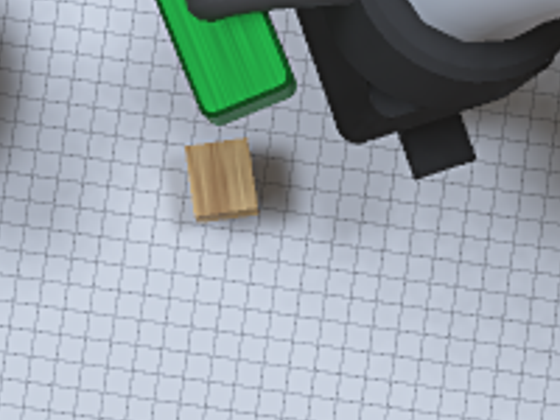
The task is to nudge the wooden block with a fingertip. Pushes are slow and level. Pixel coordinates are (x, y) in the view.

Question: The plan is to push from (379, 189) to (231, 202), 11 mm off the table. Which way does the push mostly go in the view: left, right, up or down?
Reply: left

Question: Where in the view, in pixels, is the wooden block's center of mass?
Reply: (222, 180)

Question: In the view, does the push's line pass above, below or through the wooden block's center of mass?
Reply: Below it

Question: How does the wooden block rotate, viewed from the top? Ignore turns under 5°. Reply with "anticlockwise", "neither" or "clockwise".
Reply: clockwise
